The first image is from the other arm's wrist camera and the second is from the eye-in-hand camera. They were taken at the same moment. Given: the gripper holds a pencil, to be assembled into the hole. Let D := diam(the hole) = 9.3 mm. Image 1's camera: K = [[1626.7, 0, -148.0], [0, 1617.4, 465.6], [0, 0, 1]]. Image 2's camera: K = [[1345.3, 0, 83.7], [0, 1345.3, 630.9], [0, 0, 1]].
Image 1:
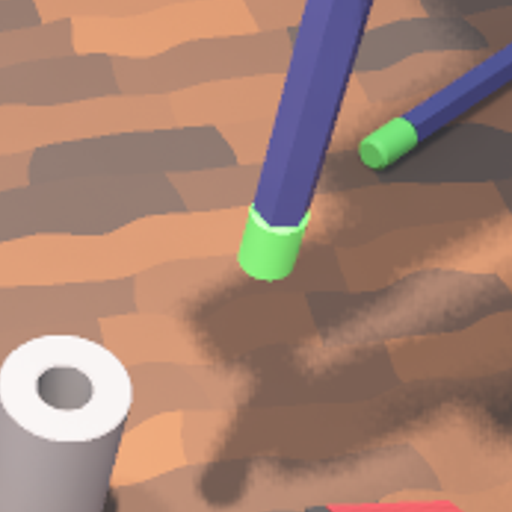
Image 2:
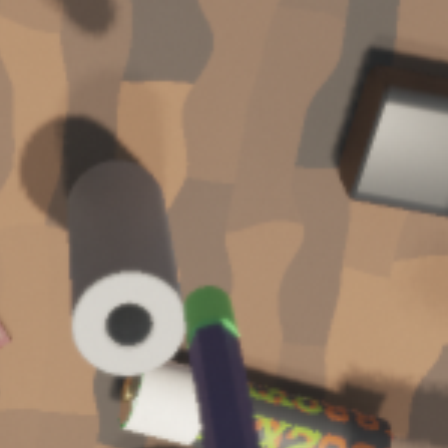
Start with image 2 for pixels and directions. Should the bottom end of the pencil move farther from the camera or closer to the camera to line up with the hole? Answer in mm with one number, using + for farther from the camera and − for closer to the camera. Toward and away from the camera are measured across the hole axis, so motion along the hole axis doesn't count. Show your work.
Image 2: leading end at [206, 305], hole at [128, 326]
Image 1: leading end at [265, 263], hole at [65, 385]
Let g be the gap along the axis, d the offset away from image 2's camera, and s the offset to the right in image 2
s ≈ 14.2 mm
In image 2 it looks -1.8 mm out along the axis: 0.47 g + 0.88 d - 0.05 s = -1.8
In image 1 it looks 23.2 mm out along the axis: 0.61 g - 0.5 d - 0.62 s = 23.2
Solving: g = 35.8 mm, d = -20.4 mm
Answer: 20.4

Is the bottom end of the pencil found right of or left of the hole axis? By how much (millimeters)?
Right, 14.2 mm

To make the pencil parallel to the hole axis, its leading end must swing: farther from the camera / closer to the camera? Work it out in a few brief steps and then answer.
Leading end at [206, 305]
30 mm back along its center line: [224, 407]
If it were straight, that would be at [226, 400]
The difference has a component of 6.7 px farther from the camera
At about 5.83 px/mm, that's 6.7 / 5.83 = 1.1 mm
Its rear end leans asin(1.1 / 30) = 2° that way, so its leading end points closer to the camera
Answer: Farther

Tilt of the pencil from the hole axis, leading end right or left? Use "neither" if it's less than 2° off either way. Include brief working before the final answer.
Leading end at [206, 305]
30 mm back along its center line: [224, 407]
If it were straight, that would be at [226, 400]
The difference has a component of 2.5 px left
At about 6.84 px/mm, that's 2.5 / 6.84 = 0.4 mm
Its rear end leans asin(0.4 / 30) = 1° that way, so its leading end points right
Answer: neither
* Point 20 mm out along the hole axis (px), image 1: [81, 308]
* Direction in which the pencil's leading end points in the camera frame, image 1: [0.02, 0.56, 0.83]
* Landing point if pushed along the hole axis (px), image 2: [188, 214]
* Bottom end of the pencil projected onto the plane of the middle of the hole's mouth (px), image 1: [215, 407]

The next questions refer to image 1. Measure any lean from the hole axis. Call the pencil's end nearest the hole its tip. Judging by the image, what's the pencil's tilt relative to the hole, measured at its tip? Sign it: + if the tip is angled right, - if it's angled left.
2°

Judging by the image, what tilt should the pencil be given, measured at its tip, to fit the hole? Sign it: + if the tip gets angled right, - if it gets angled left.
-2°
